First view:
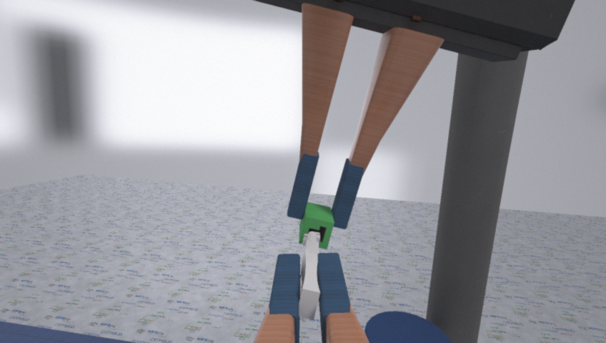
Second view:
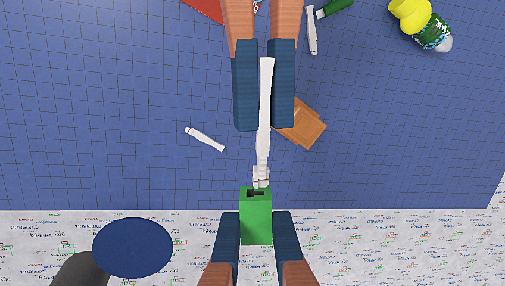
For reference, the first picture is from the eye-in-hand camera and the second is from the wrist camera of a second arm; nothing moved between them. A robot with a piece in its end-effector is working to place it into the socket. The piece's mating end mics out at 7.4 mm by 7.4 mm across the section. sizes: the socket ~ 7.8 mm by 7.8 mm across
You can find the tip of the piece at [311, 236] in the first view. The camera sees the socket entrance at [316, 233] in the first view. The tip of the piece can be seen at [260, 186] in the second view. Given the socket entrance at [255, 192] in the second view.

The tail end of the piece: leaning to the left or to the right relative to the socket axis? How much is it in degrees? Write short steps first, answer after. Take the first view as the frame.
Tip at [311, 236]
50 mm back along its center line: [308, 290]
If it were straight, that would be at [314, 301]
The difference has a component of 4.6 px to the left
At about 2.96 px/mm, that's 4.6 / 2.96 = 1.6 mm
Its tail end leans asin(1.6 / 50) = 2° that way, so its tip points to the right
Answer: Left, 2°
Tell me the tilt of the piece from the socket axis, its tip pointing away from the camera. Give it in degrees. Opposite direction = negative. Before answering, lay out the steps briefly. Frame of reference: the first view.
If it were straight, the piece would be seen about 25° from end-on
It's seen about 21° from end-on
Its tail end leans 25 - 21 = 4° nearer to the camera, so its tip points further from the camera
Answer: 4
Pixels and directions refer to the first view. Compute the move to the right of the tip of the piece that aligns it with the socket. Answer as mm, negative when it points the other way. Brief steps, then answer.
Tip at [311, 236], socket at [316, 233]
Gap along the axis ≈ 2.8 mm
Pushed straight in, it lands at [310, 234]
Its miss has a component of 5.5 px to the left
Scale that way ≈ 1.97 px/mm
Offset = 5.5 / 1.97 = 2.8 mm
Answer: 2.8
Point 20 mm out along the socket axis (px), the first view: [318, 252]
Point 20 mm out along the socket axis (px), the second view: [254, 153]
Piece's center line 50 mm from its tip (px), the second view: [265, 79]
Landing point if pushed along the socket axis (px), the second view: [260, 191]
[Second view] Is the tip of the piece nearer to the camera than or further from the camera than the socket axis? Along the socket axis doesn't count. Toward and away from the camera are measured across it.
Further
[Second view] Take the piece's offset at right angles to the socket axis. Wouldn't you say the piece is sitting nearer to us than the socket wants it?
No
